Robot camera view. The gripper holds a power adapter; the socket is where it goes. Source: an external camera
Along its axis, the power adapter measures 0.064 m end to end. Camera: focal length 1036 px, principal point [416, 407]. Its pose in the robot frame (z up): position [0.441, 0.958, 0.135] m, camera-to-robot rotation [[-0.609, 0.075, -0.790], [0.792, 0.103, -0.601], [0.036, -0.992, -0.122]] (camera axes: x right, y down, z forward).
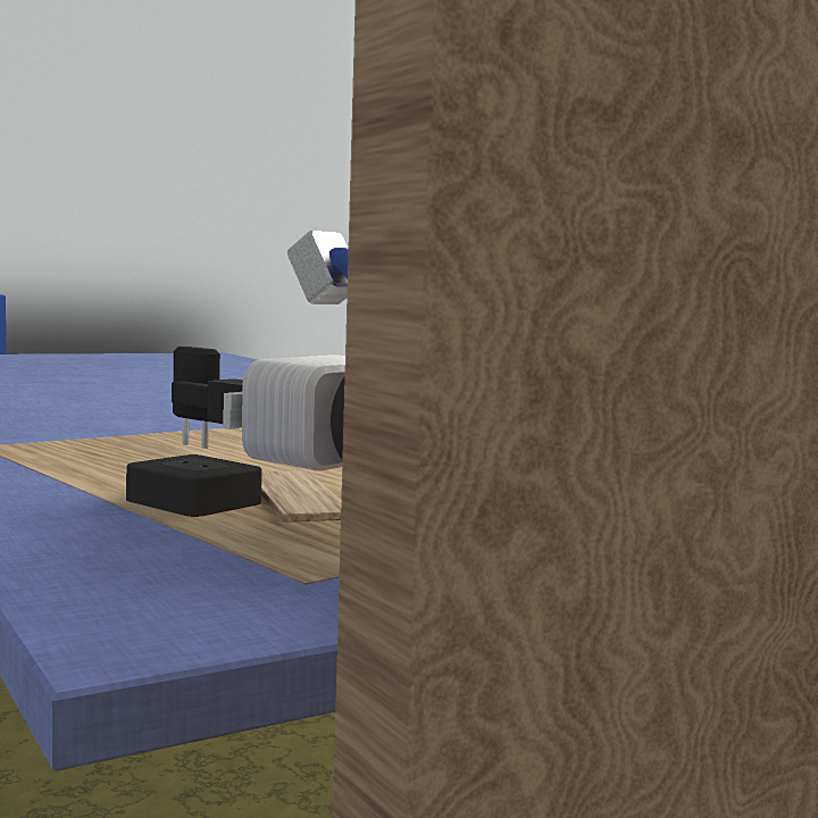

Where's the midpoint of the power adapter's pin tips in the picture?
[195, 446]
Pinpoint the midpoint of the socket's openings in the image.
[194, 464]
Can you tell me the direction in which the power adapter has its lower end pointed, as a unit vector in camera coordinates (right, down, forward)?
[-0.04, 0.99, 0.12]
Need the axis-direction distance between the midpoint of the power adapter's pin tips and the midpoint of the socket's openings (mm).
12.0
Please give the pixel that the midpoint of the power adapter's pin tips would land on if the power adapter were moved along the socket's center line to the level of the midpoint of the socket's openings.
[195, 464]
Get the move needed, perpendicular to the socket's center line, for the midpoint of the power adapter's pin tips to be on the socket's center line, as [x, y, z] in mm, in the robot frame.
[0.0, -0.2, 0.0]
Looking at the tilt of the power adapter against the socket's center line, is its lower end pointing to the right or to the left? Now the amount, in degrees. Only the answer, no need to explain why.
0.2° left
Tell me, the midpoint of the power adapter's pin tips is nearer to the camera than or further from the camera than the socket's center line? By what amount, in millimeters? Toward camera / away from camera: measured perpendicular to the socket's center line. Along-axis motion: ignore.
Can't tell exactly from this view: probably between 3.0 mm nearer and 15.0 mm further. I'd look again from closer, or from another side.
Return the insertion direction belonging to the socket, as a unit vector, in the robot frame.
[0.00, 0.00, -1.00]
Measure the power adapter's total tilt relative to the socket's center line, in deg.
0.3
